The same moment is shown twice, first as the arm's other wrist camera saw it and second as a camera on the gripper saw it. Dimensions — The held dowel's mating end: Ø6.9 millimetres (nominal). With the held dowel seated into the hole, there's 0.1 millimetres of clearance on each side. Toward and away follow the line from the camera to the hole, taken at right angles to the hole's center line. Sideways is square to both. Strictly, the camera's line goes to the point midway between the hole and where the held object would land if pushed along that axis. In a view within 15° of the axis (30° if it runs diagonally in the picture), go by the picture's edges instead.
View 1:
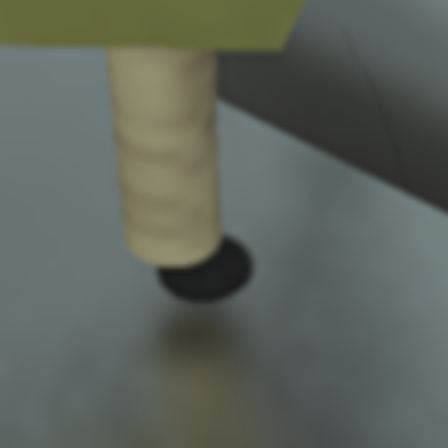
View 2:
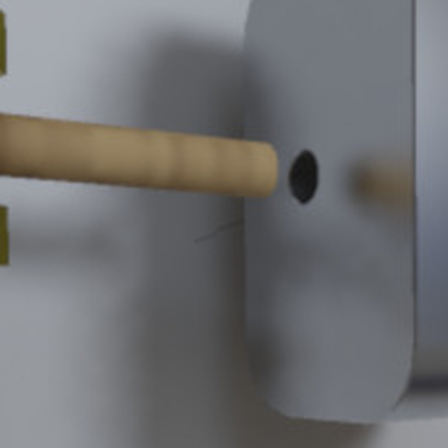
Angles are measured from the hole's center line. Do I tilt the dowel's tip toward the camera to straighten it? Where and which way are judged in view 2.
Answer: No.
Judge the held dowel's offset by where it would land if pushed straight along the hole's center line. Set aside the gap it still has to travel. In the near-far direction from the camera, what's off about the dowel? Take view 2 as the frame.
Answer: It's too near the camera.
